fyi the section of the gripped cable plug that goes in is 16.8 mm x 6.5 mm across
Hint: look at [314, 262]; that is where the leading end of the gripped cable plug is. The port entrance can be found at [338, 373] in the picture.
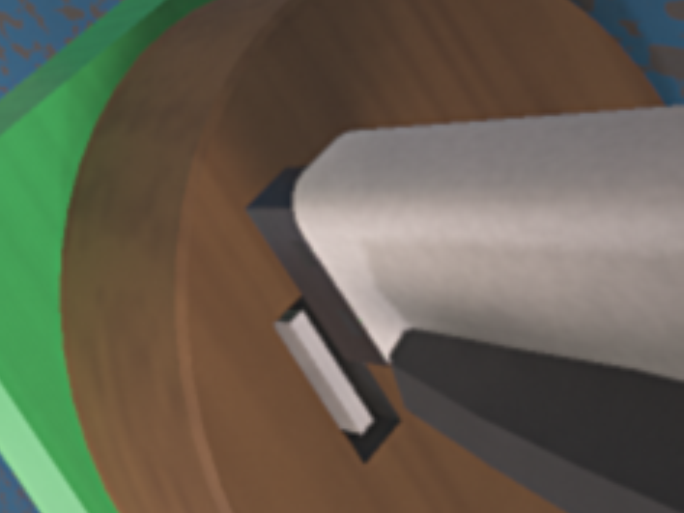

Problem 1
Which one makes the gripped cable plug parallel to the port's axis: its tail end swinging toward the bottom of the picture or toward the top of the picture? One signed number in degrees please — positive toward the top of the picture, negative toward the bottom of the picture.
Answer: +1
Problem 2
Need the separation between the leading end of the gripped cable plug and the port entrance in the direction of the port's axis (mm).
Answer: 8.2 mm
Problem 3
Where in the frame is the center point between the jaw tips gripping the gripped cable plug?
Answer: [444, 290]
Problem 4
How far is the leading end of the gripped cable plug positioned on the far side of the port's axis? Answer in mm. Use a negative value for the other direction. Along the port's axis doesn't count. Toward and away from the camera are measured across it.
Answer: -11.9
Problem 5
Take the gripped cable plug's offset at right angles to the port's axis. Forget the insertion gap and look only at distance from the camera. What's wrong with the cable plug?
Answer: Too close to the camera.
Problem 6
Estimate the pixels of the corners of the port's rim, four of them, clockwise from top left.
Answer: [313, 282], [402, 420], [364, 465], [273, 324]
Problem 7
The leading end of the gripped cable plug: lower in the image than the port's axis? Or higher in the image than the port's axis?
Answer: higher
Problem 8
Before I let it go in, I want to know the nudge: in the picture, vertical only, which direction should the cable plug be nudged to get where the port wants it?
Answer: Down
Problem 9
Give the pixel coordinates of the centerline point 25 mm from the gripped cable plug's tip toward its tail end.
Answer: [624, 282]
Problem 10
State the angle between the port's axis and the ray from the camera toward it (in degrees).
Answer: 48 deg
